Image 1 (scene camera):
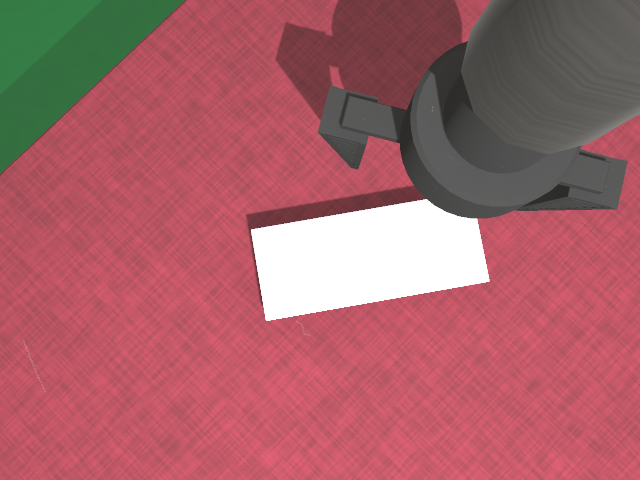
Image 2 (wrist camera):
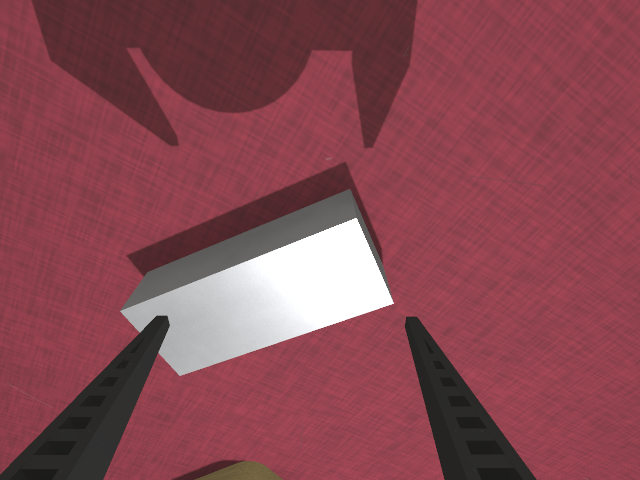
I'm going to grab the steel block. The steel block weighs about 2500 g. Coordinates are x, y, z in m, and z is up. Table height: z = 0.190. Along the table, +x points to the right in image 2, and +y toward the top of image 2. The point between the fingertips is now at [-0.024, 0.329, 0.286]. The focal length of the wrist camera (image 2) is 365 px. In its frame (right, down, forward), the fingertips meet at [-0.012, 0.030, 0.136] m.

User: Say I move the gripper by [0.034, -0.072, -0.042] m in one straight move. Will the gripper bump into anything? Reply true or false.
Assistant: false

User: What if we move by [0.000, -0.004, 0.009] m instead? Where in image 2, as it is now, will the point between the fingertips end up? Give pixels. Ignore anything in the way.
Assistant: [286, 346]

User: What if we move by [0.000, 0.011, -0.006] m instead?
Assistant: [287, 287]

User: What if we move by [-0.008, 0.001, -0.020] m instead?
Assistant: [272, 287]

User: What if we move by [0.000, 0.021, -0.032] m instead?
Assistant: [290, 230]

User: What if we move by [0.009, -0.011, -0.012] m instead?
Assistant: [312, 321]

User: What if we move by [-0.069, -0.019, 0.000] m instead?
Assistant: [116, 359]

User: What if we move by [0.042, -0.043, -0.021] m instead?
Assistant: [381, 358]

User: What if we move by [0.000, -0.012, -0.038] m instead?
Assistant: [294, 285]
